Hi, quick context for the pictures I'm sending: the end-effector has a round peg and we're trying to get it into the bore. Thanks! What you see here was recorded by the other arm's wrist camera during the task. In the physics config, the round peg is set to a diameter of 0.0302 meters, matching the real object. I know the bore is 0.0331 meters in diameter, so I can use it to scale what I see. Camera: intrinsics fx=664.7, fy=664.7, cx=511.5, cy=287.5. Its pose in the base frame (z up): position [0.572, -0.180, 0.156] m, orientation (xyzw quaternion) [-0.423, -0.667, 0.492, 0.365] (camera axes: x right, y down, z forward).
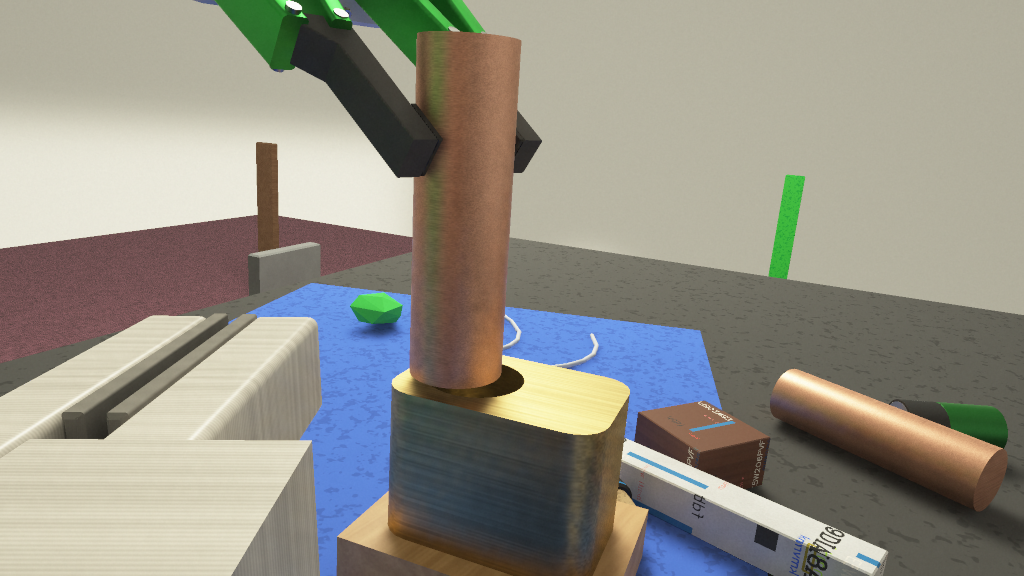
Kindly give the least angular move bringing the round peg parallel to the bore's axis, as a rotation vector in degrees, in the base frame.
[0, -1, 0]
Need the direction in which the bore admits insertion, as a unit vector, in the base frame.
[0.00, 0.00, -1.00]
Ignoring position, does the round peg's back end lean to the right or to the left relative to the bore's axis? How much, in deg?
Left, 1°
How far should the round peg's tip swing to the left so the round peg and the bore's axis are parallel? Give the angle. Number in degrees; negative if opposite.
1
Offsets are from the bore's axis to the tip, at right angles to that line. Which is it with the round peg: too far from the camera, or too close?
Too close to the camera, 2 mm.
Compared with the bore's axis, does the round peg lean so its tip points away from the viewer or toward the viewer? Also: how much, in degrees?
Away, 1°
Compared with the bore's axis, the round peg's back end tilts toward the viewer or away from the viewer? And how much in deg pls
Toward, 1°
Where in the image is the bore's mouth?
[475, 377]
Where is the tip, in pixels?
[455, 370]
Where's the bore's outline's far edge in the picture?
[475, 359]
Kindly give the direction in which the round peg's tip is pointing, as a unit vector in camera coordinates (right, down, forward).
[-0.06, 0.96, 0.26]
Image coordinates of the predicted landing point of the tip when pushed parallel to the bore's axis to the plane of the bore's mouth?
[455, 378]
